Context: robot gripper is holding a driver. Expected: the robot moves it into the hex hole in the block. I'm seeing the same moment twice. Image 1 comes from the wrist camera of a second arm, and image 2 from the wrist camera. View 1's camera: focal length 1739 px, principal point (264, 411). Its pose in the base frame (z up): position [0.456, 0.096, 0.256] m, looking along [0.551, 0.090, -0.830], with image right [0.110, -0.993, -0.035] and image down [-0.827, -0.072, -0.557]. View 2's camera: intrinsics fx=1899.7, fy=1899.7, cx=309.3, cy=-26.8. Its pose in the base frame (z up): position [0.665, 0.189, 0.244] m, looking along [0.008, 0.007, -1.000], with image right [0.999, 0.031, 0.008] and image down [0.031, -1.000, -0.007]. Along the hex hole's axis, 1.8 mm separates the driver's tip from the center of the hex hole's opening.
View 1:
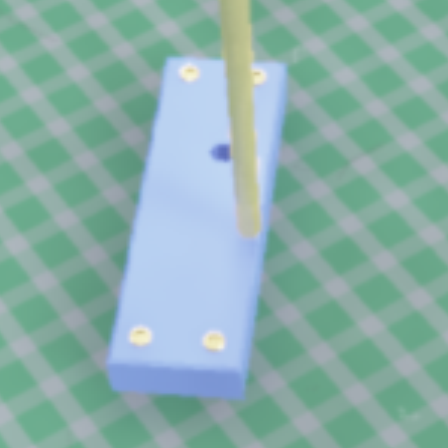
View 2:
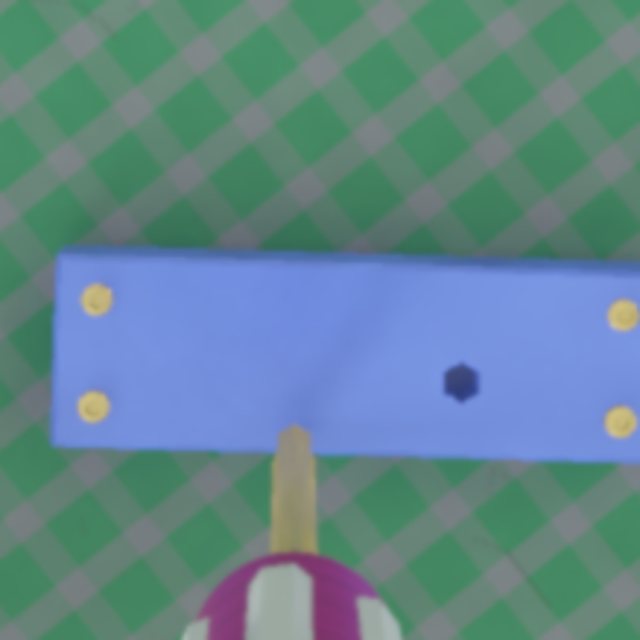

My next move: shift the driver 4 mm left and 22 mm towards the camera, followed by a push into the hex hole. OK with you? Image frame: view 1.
Not yet. That move goes the wrong way. Shift the driver 4 mm left and 22 mm away from the camera. Then guide it straight in.
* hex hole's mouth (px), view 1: (222, 152)
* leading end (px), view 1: (249, 231)
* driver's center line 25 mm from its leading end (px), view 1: (243, 141)
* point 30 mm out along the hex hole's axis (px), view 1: (213, 41)
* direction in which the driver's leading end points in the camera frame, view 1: [0.04, 0.56, 0.83]
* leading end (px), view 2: (294, 442)
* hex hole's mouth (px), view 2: (461, 382)
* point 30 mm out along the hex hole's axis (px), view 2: (485, 438)
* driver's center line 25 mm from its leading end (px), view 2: (294, 494)
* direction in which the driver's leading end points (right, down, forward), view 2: [-0.01, 0.01, 1.00]
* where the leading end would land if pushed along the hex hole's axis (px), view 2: (294, 438)
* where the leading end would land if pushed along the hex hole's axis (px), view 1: (249, 237)
